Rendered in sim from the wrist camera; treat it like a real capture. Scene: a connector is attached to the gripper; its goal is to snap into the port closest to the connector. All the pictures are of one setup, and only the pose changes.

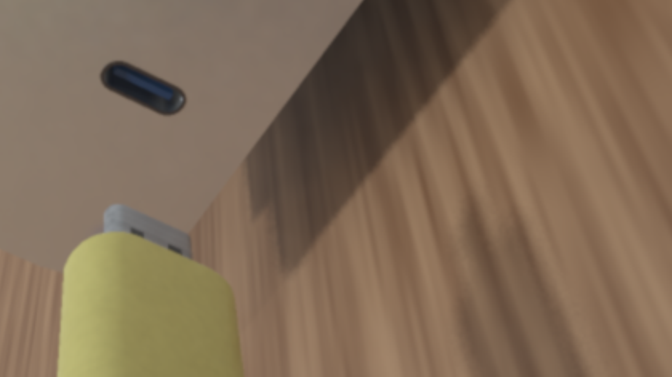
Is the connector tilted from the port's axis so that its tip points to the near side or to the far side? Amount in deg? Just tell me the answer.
0.0 degrees
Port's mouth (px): (143, 88)

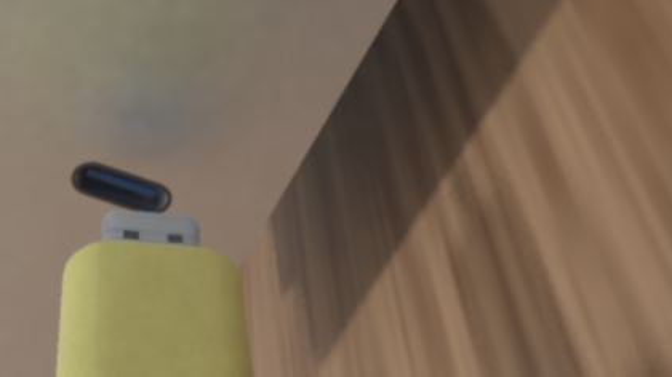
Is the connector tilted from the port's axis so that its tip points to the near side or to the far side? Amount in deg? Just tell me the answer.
Near side, 0.6 degrees
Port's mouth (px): (121, 188)

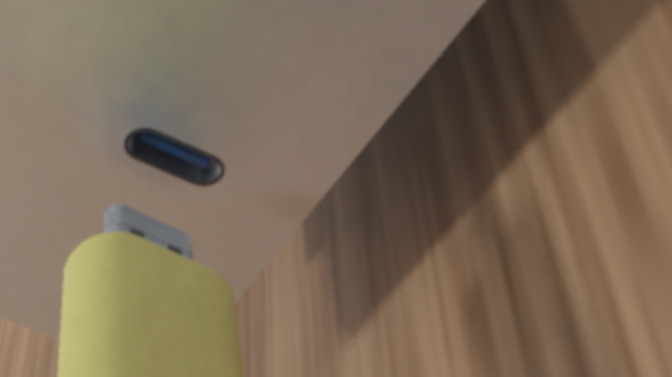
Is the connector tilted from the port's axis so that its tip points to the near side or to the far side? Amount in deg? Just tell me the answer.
Far side, 4.4 degrees
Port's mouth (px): (174, 157)

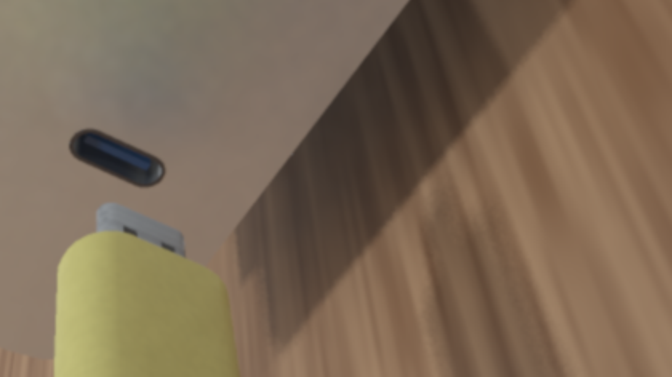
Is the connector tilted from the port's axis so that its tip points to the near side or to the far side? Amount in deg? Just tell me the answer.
Near side, 0.2 degrees
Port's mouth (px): (117, 158)

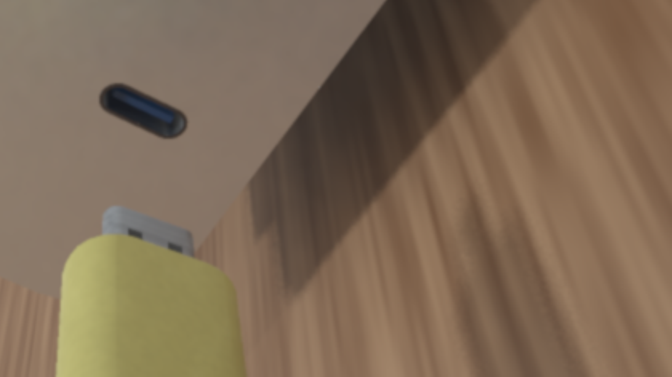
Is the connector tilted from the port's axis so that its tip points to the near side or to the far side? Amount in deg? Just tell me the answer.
0.0 degrees
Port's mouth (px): (143, 111)

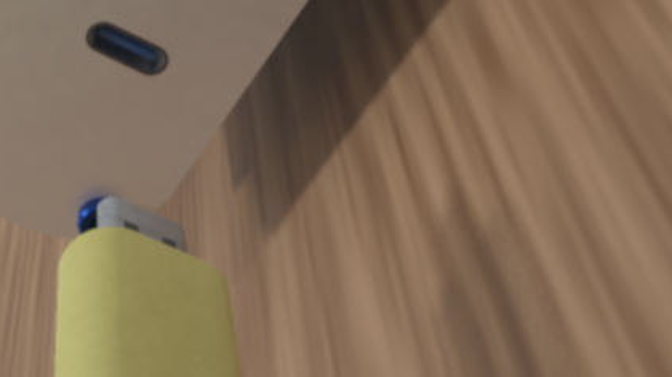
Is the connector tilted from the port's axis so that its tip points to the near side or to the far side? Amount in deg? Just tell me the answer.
Near side, 2.9 degrees
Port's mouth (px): (127, 48)

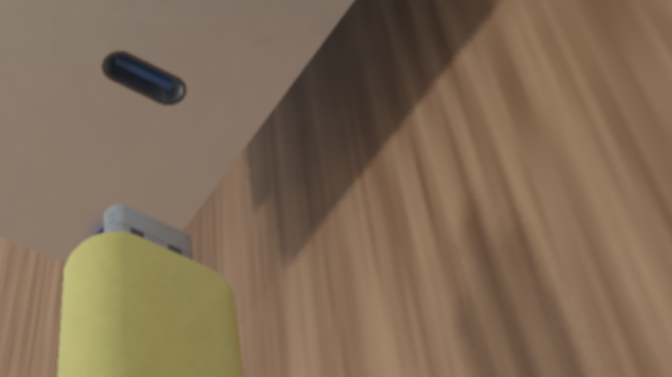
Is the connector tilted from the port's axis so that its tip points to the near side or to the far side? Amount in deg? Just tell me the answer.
Near side, 0.1 degrees
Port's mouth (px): (144, 78)

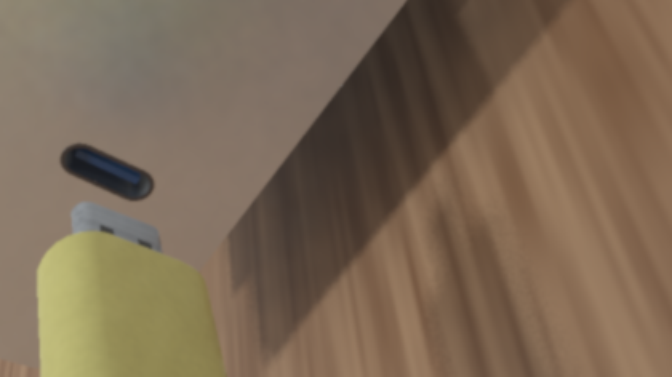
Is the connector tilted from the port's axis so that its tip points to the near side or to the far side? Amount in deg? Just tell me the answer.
Near side, 1.1 degrees
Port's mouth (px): (107, 172)
